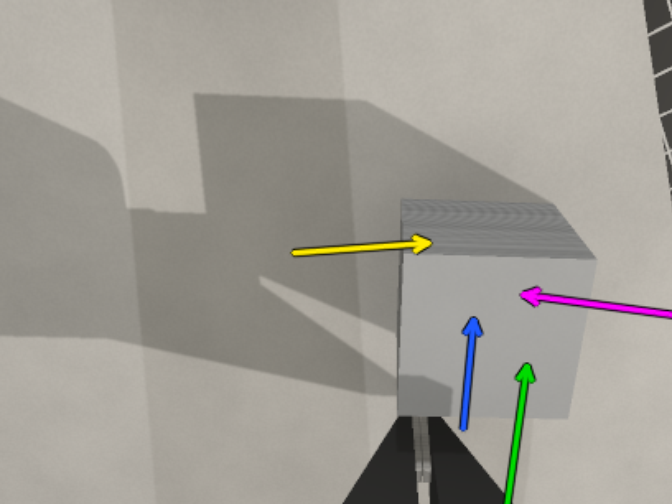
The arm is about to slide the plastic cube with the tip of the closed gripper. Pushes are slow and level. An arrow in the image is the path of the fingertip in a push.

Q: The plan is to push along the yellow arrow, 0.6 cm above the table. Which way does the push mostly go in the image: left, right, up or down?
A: right

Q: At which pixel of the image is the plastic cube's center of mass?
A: (480, 303)

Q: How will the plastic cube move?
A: It slides, and turns clockwise by about 5° (seen from above).
